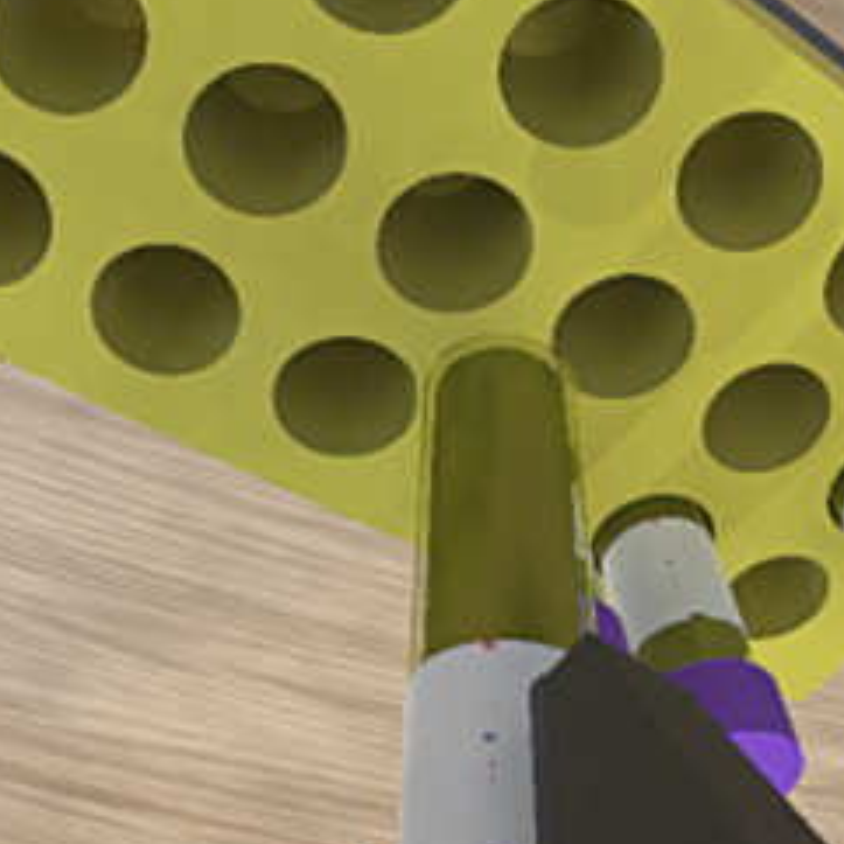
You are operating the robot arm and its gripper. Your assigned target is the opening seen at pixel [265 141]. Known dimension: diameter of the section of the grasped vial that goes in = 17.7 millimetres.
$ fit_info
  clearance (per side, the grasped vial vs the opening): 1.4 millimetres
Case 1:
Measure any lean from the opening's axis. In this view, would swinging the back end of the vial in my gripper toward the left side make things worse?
Yes
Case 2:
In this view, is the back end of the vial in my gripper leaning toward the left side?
Yes
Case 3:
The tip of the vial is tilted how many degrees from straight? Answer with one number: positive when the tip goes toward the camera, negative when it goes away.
+8°
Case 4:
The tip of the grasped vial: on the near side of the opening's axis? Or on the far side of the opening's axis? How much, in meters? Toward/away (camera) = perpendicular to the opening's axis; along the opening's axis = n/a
0.0229 m to the far side
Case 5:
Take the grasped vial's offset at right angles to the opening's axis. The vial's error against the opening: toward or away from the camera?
Away
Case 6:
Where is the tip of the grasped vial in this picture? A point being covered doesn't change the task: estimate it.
[500, 386]
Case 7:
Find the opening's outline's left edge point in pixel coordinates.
[182, 146]
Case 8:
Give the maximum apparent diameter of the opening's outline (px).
167
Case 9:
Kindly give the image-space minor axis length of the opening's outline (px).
154
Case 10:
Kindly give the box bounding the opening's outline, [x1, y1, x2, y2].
[182, 63, 348, 216]
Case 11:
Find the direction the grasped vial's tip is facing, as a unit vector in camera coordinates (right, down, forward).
[0.00, -0.66, 0.75]
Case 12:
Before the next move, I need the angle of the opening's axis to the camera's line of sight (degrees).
22
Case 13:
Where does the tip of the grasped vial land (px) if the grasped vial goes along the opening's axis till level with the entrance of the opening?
[482, 295]
